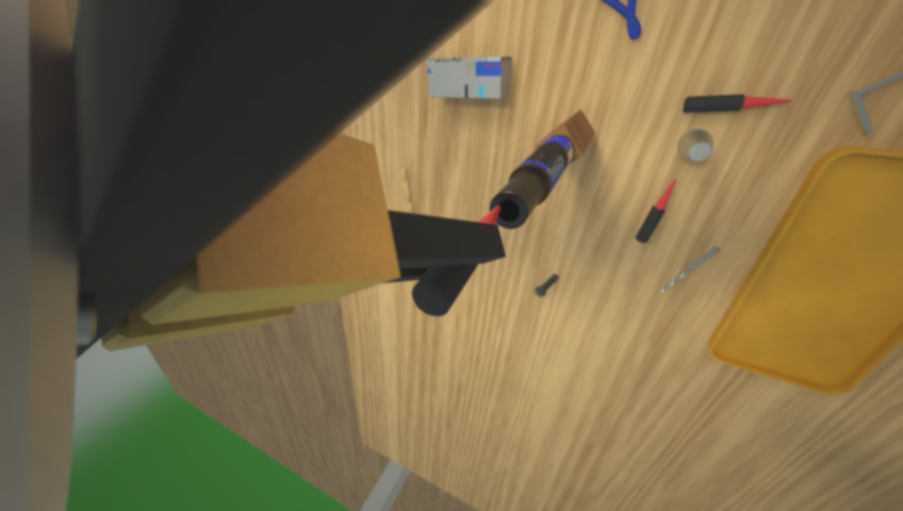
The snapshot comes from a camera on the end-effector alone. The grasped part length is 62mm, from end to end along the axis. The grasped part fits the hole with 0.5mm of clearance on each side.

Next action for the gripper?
Tilt the grasped part's tail end 3° up in the image, pivoting on its tip. Shift the grasped part 3 mm right and 2 mm down in the image. Then slide it straight in.
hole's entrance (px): (508, 211)
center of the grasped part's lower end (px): (498, 207)
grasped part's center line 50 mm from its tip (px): (447, 277)
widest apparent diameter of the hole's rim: 24 px
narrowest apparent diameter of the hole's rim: 21 px
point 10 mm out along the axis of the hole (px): (500, 220)
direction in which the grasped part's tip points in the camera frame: [0.39, -0.51, 0.77]
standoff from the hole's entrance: 2 mm
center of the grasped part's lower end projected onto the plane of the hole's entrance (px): (500, 205)
